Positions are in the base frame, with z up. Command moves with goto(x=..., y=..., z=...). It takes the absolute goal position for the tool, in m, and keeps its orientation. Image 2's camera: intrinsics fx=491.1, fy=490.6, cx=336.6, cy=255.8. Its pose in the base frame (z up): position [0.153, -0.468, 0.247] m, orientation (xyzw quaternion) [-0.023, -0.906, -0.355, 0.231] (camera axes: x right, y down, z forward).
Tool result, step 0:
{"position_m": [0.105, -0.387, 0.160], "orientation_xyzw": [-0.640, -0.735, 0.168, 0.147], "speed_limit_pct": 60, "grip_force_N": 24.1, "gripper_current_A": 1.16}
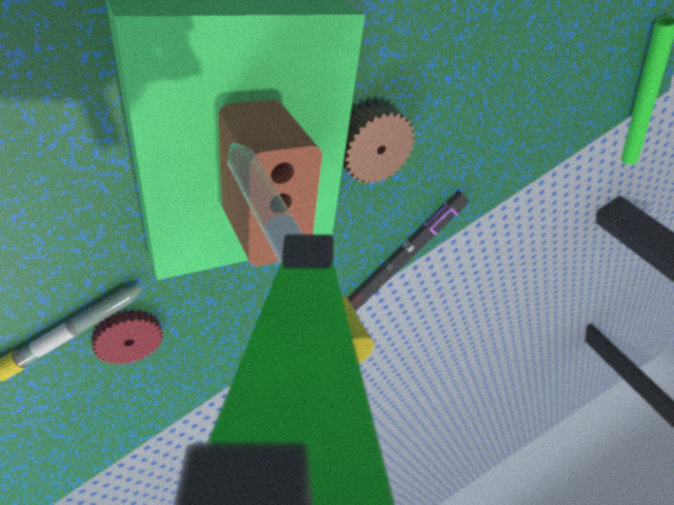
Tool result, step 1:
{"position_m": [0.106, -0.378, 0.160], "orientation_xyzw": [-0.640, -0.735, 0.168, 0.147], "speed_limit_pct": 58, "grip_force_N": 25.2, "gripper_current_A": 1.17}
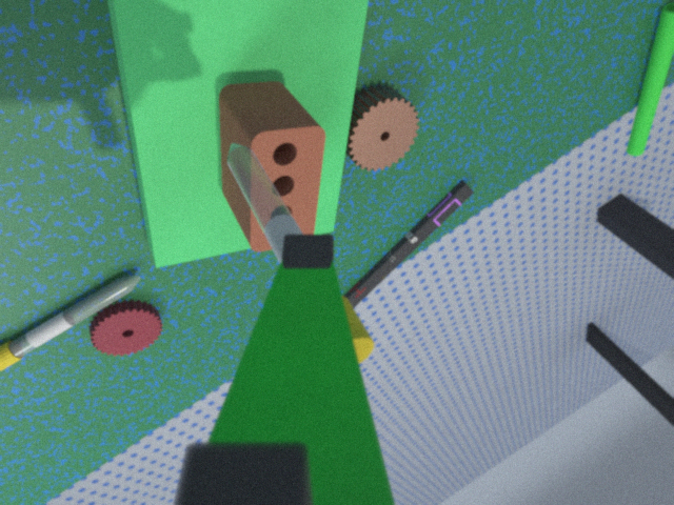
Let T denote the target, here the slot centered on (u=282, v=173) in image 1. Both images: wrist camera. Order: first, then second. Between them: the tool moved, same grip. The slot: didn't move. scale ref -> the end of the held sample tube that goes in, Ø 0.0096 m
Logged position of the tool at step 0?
[0.105, -0.387, 0.160]
